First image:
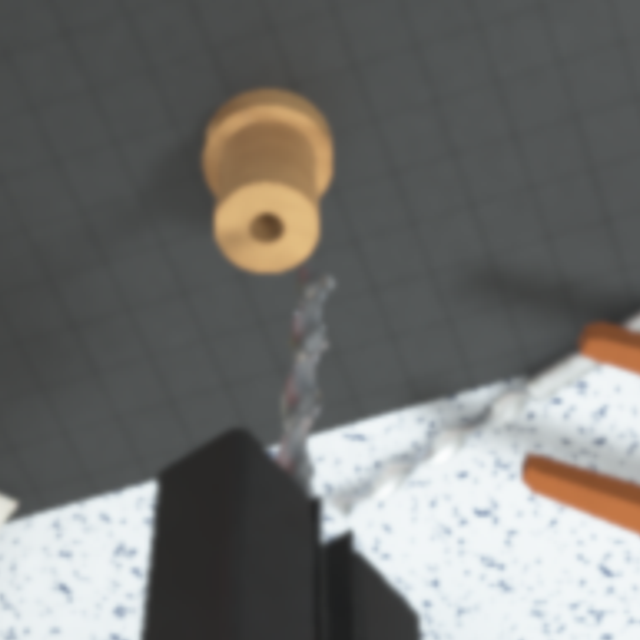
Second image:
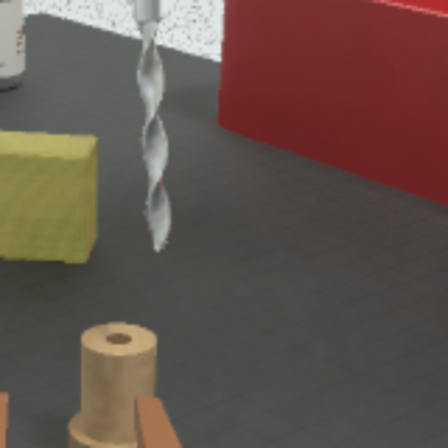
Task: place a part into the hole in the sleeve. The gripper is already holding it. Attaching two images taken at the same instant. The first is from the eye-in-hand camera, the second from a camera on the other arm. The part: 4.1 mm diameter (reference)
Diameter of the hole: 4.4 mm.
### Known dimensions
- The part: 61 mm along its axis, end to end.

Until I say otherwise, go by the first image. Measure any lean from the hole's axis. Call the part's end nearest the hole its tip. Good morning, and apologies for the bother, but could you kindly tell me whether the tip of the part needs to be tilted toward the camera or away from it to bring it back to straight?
Away
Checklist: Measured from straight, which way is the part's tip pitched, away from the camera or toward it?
The tip is pitched 3.6° toward the camera.
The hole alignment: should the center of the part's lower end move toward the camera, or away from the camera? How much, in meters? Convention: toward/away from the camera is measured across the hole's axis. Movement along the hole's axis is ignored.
Away, 0.0043 m
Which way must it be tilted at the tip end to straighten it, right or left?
left
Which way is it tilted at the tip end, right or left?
right
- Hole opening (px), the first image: (266, 228)
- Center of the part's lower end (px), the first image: (315, 275)
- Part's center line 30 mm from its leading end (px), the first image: (296, 459)
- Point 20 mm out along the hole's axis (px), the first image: (265, 321)
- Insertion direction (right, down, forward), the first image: [0.00, -0.49, 0.87]
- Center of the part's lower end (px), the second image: (159, 246)
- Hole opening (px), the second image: (118, 339)
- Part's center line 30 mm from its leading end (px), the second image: (148, 47)
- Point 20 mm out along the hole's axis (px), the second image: (121, 222)
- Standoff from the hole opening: 0.0175 m
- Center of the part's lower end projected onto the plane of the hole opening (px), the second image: (155, 349)
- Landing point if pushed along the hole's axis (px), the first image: (313, 197)
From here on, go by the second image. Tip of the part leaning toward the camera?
Yes
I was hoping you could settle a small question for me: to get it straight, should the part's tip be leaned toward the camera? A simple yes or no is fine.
No
